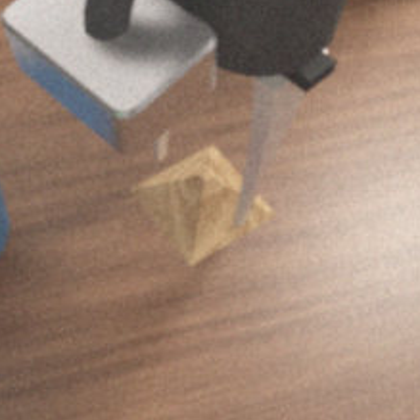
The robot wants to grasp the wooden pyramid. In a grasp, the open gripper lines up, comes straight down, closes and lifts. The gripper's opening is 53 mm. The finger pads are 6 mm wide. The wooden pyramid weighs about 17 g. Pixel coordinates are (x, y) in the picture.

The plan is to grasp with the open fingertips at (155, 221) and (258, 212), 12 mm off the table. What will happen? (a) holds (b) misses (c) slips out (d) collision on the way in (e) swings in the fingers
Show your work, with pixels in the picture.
Way in: clear.
The fingers overlap it by 4 mm from their tips.
They meet a corner or a slope.
That's too steep for friction to hold.
Answer: c
